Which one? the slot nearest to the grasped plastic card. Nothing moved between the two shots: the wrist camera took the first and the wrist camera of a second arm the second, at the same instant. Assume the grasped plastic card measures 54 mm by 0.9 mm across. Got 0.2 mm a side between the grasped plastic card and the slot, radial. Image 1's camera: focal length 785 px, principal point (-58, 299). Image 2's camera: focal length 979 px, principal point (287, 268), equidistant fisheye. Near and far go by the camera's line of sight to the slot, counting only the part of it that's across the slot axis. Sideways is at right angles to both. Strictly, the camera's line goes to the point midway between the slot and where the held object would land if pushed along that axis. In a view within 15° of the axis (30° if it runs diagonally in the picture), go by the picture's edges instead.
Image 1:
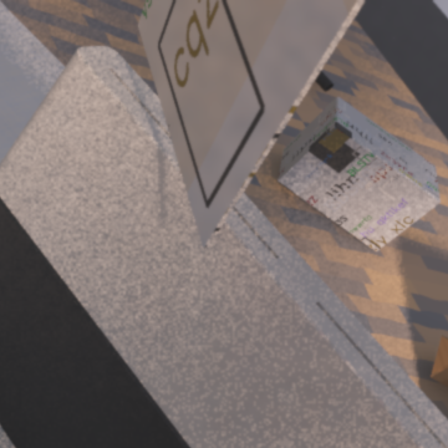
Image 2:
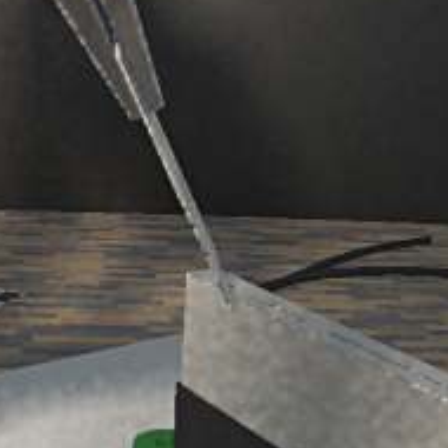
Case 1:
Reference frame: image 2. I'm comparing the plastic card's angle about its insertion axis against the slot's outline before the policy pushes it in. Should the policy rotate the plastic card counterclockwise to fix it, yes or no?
Yes.

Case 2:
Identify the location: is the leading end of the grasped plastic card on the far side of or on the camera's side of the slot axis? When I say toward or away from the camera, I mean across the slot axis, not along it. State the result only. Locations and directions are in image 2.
camera's side

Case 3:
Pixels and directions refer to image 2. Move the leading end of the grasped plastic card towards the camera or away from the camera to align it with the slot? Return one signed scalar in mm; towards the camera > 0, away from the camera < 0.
-2.8

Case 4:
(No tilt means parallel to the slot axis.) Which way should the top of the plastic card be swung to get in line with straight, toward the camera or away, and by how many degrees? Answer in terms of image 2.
Away from the camera, 14.7°

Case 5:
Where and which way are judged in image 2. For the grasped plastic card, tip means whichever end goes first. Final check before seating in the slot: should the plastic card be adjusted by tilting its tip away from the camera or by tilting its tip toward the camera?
It should be adjusted by tilting its tip 14.7° toward the camera.

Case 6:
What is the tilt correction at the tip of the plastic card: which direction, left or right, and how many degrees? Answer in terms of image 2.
Left, 24.1°

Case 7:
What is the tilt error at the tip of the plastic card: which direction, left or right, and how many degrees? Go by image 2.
Right, 24.1°

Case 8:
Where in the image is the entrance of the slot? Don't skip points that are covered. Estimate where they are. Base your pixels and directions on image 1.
(189, 158)

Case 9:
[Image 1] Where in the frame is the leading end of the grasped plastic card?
(170, 129)

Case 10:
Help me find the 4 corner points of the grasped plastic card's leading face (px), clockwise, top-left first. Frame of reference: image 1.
(139, 31), (143, 31), (205, 242), (200, 242)

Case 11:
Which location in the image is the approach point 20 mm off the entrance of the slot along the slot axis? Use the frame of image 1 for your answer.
(257, 83)

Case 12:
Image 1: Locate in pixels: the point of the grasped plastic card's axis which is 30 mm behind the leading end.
(220, 11)

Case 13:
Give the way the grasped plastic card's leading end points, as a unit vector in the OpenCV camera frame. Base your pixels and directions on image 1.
[-0.01, 0.44, 0.90]

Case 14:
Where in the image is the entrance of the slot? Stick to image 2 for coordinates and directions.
(254, 296)

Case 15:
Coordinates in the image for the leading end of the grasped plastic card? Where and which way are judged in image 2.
(222, 279)

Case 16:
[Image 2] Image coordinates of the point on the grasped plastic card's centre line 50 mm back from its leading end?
(161, 142)

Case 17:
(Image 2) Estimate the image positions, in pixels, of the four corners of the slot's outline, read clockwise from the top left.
(209, 276), (212, 276), (305, 319), (301, 320)

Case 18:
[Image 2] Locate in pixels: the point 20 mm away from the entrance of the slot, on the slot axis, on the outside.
(258, 236)

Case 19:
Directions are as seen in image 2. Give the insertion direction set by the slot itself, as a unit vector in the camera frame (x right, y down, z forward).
[-0.07, 0.96, 0.26]

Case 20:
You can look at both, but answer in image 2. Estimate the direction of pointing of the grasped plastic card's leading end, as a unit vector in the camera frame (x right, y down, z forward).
[0.34, 0.82, 0.47]

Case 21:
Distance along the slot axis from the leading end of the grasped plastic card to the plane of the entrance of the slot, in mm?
6.0 mm

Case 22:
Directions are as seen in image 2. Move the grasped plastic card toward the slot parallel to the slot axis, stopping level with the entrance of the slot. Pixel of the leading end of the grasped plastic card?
(221, 297)

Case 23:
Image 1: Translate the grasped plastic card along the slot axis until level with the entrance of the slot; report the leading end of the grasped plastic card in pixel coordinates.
(151, 150)
